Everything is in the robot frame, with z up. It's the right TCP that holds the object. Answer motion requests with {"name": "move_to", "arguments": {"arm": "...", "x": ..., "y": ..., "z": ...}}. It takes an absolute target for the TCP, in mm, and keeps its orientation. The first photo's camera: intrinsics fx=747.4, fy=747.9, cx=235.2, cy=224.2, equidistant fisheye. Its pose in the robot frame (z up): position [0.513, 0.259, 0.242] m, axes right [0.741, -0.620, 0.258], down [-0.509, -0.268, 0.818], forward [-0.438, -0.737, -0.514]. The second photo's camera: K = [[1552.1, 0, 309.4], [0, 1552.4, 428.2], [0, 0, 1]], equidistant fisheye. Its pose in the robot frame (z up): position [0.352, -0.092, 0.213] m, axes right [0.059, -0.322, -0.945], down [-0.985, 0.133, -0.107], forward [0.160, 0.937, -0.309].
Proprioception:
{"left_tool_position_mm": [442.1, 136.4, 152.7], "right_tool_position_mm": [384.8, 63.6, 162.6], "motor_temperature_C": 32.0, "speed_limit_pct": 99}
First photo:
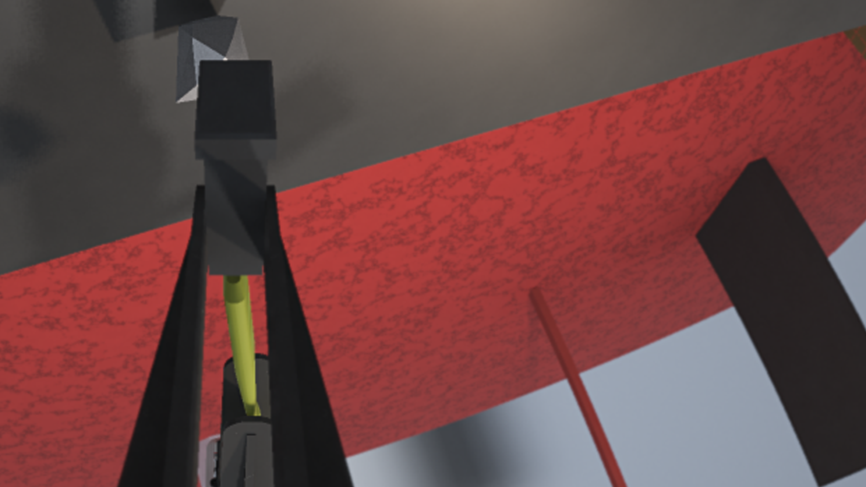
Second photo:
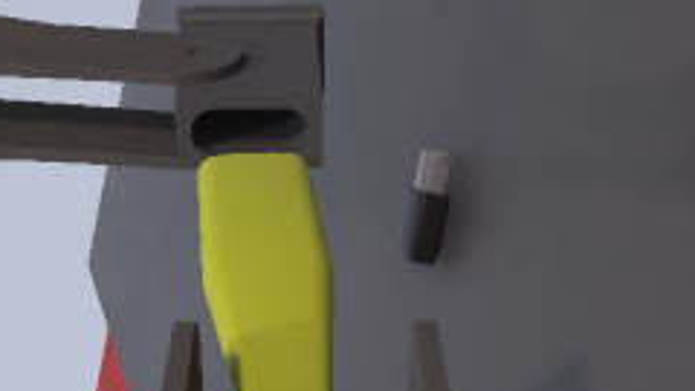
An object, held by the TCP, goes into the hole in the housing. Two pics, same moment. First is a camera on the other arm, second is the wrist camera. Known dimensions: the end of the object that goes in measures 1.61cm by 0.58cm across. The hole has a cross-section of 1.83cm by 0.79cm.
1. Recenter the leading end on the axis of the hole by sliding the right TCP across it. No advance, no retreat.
{"name": "move_to", "arguments": {"arm": "right", "x": 385.1, "y": 63.4, "z": 163.2}}
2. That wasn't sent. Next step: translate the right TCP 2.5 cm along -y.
{"name": "move_to", "arguments": {"arm": "right", "x": 384.8, "y": 38.6, "z": 162.6}}
